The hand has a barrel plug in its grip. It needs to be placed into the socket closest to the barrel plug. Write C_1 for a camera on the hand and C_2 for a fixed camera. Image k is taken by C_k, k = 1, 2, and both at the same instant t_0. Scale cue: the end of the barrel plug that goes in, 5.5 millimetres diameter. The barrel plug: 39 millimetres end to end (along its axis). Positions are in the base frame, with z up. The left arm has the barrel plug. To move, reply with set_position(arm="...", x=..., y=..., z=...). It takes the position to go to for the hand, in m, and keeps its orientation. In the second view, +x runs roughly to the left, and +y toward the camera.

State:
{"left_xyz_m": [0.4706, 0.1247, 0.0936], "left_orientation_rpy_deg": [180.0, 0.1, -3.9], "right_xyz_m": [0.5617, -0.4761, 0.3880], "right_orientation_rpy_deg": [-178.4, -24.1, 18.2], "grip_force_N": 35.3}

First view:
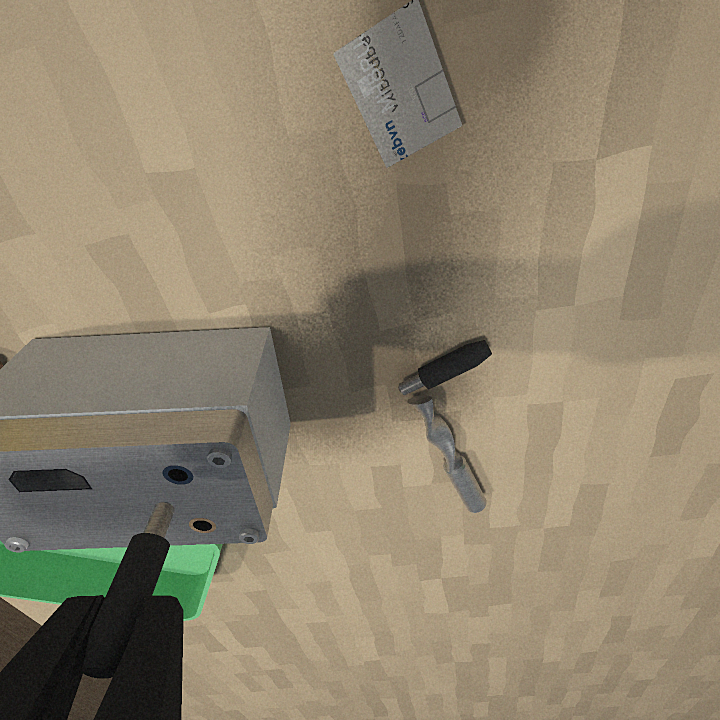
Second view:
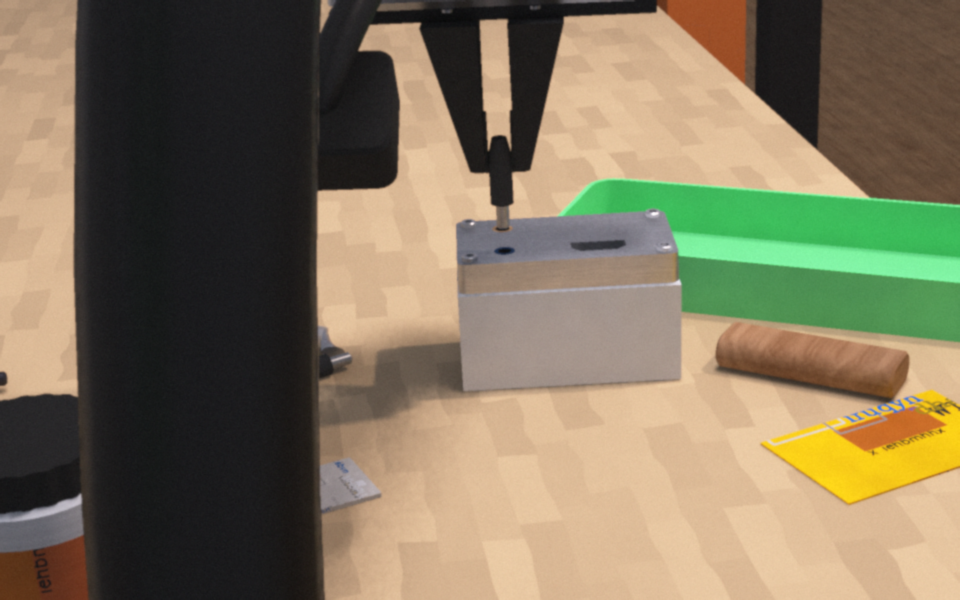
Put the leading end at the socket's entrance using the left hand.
set_position(arm="left", x=0.4706, y=0.1247, z=0.0832)
